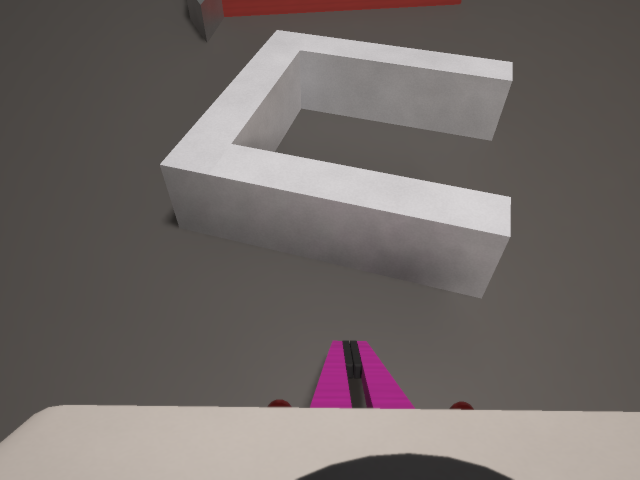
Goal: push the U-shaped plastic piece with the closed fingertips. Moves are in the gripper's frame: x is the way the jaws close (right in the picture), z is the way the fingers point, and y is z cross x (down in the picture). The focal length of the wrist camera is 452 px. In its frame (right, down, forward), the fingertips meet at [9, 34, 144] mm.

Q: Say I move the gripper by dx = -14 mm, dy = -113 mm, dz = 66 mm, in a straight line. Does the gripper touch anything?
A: Yes

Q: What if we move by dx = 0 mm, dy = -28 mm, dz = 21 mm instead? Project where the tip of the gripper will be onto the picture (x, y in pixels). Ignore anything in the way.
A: [347, 247]
